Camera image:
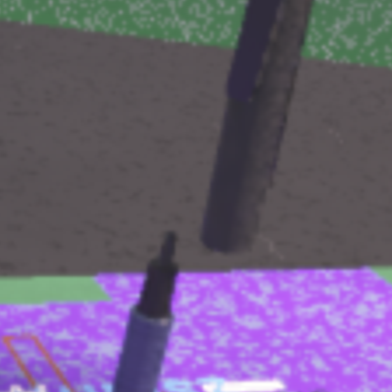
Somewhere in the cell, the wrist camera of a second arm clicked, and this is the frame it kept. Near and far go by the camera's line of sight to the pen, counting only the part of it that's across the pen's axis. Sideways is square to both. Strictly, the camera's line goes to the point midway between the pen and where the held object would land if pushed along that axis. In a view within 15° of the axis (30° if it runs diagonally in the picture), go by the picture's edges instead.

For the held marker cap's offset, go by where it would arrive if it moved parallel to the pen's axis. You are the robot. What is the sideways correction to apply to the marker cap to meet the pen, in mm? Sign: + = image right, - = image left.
-11 mm
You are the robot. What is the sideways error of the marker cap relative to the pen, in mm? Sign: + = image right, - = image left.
+11 mm
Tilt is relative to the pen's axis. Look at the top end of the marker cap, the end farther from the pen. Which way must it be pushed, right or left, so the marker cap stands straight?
Right
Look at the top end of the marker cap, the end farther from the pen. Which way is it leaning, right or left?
Left
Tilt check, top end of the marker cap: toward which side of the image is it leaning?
Left
